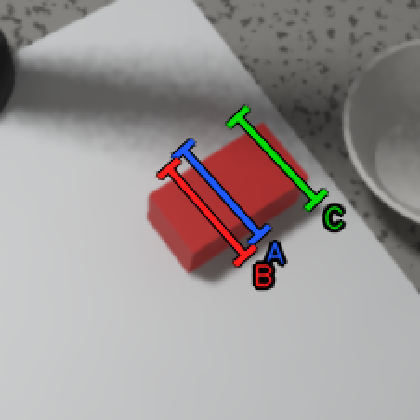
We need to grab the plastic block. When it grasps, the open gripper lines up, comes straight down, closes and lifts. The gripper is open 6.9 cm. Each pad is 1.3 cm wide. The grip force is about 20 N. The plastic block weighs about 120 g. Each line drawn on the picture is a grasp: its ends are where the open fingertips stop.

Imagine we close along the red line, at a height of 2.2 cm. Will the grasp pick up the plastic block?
Yes.
